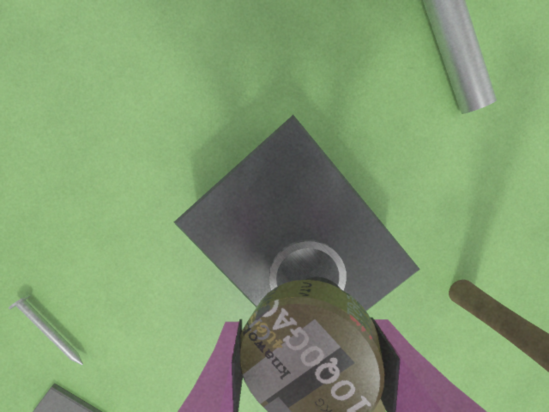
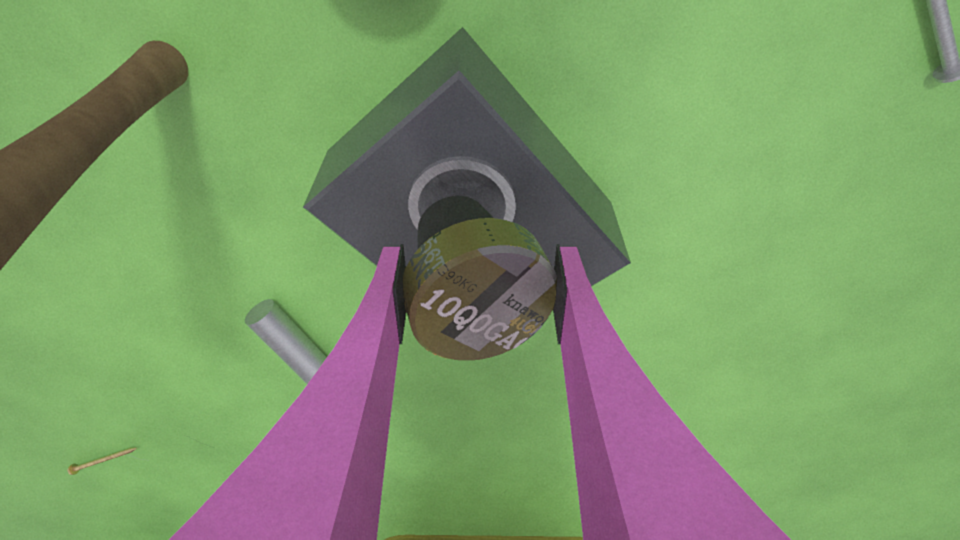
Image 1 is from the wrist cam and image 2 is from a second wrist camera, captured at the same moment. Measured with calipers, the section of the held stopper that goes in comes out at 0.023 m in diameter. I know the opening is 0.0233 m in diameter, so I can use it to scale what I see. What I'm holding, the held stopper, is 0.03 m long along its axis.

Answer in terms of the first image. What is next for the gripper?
Tilt the held stopper's back end 14° to the right and 7° away from the viewer, pivoting on its leading end. Move the held stopper 0.9 mm to the left and 3.1 mm toward the viewer. Then slide it straight in.
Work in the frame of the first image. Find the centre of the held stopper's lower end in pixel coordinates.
(318, 302)
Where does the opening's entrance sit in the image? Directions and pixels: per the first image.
(307, 278)
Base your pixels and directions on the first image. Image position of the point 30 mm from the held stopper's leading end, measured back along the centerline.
(305, 368)
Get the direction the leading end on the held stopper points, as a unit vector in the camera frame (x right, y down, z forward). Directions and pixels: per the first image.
[0.25, -0.13, 0.96]
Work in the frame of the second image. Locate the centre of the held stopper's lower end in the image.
(452, 226)
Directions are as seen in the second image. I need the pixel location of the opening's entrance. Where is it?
(461, 208)
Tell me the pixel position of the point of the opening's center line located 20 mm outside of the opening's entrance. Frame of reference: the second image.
(459, 254)
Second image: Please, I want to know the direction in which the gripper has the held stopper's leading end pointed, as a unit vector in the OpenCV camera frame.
[-0.27, -0.63, 0.73]
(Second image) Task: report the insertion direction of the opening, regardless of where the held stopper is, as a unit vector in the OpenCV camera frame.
[0.00, -0.63, 0.78]
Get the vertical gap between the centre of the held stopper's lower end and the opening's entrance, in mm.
12.3 mm
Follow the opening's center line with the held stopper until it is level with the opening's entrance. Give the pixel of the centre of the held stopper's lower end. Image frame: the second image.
(454, 199)
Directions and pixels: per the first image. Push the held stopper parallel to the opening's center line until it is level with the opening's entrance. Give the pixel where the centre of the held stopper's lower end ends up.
(312, 285)
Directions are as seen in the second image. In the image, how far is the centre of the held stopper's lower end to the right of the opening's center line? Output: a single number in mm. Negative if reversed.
-2.1
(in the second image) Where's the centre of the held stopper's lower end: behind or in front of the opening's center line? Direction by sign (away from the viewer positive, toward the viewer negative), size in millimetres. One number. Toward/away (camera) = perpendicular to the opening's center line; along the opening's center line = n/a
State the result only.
-2.5
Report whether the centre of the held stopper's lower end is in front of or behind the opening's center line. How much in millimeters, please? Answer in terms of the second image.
in front, 2.5 mm
